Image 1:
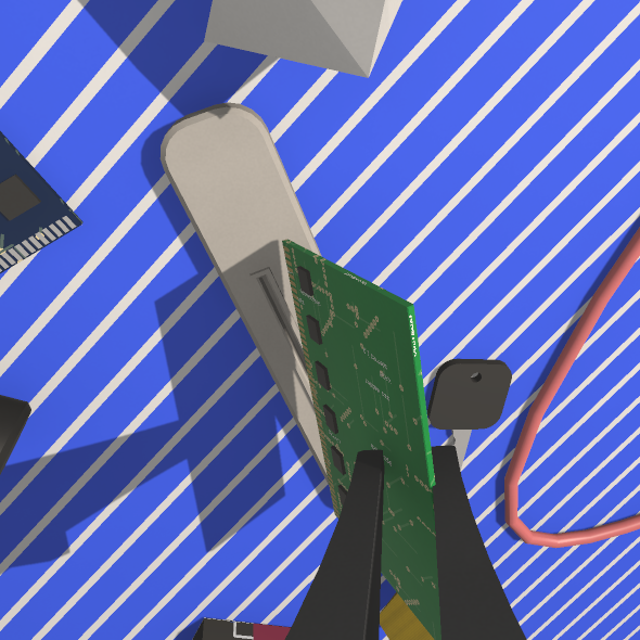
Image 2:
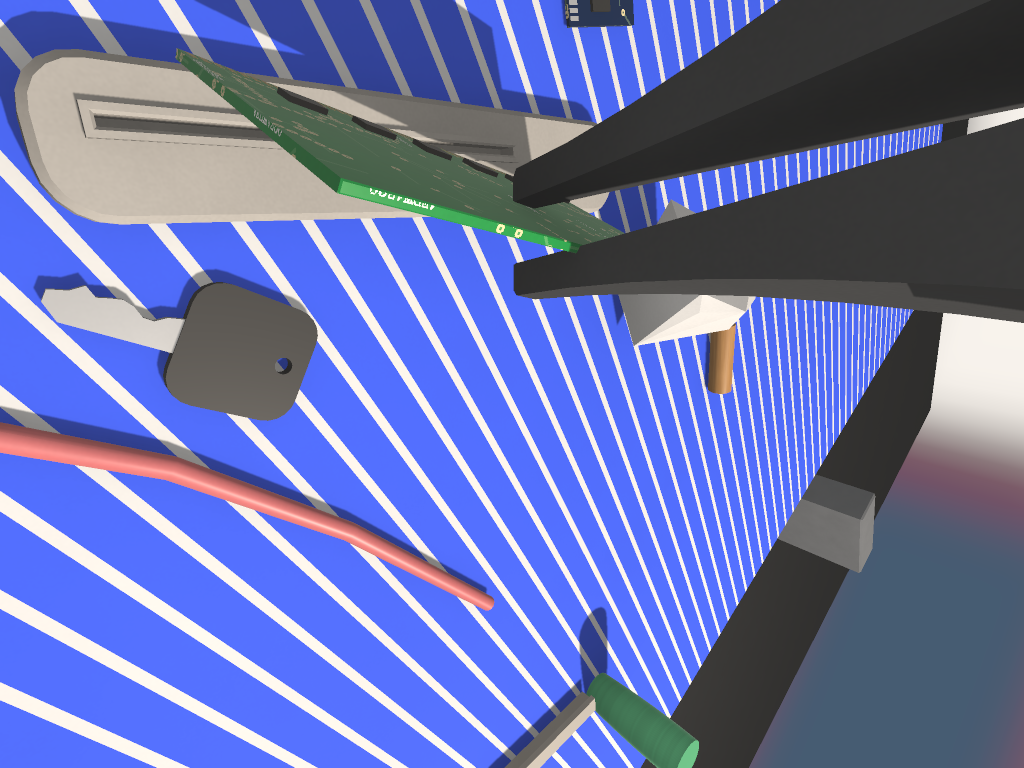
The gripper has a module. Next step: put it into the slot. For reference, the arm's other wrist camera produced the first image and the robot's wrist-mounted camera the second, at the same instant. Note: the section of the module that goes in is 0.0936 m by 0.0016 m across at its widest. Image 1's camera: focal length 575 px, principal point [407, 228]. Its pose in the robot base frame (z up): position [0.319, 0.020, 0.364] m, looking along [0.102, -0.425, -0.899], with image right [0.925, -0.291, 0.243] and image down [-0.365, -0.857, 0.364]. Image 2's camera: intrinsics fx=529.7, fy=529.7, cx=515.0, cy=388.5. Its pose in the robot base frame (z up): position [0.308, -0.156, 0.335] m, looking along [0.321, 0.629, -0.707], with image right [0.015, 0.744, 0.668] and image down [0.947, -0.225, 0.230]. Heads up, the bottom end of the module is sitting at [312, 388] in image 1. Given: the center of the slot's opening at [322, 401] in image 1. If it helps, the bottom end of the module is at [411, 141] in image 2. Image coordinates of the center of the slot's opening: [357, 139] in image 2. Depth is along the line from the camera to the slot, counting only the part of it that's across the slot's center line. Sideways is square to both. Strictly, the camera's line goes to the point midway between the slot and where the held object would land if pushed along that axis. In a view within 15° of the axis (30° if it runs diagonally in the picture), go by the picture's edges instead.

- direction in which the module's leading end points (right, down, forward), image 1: [-0.57, -0.20, 0.80]
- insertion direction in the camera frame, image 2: [-0.67, -0.23, 0.71]
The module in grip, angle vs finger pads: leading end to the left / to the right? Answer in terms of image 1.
left
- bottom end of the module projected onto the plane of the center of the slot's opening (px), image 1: [310, 376]
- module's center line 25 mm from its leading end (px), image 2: [475, 180]
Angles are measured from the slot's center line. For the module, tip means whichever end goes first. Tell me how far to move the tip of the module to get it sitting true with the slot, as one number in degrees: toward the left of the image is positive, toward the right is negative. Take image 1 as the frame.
-21°
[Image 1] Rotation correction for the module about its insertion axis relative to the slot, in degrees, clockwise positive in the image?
-13
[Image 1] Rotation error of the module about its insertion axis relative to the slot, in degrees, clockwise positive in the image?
+13
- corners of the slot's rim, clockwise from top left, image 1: [261, 284], [268, 282], [371, 495], [365, 497]
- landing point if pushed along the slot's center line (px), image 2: [398, 143]
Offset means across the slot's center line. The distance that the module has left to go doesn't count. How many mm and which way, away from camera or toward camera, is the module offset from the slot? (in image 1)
10.1 mm toward the camera.
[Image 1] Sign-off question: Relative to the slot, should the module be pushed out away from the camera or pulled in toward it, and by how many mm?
Out away from the camera, 10.1 mm
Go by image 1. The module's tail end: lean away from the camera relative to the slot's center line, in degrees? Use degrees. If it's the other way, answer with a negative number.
-5
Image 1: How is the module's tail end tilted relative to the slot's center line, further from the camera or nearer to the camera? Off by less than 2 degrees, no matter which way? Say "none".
nearer
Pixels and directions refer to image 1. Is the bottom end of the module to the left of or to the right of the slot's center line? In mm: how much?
2.1 mm left
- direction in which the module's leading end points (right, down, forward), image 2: [-0.63, -0.57, 0.53]
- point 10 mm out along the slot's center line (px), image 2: [379, 134]
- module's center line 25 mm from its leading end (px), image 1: [355, 428]
